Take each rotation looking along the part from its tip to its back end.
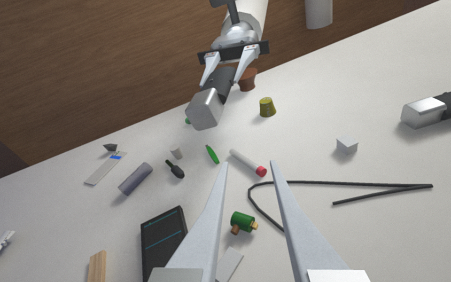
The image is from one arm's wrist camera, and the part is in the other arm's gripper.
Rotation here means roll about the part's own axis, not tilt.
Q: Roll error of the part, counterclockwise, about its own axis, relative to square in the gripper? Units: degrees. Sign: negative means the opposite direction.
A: 11
